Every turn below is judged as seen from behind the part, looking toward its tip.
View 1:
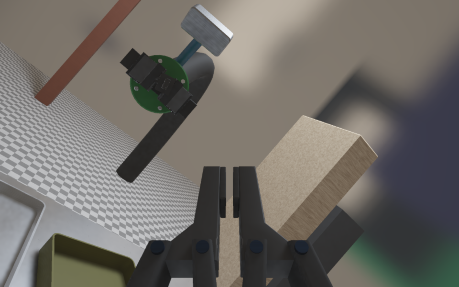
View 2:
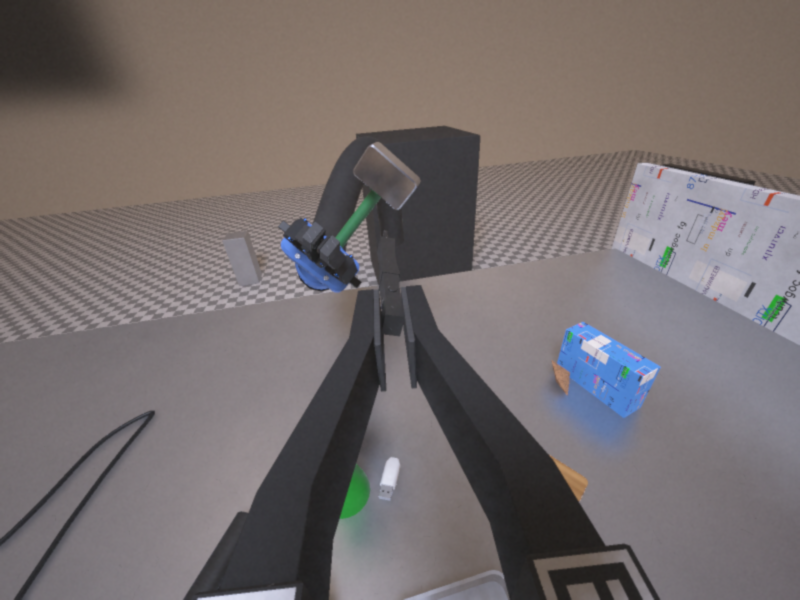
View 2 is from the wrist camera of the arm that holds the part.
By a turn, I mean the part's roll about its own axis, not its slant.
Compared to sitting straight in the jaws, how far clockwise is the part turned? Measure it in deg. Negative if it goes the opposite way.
16
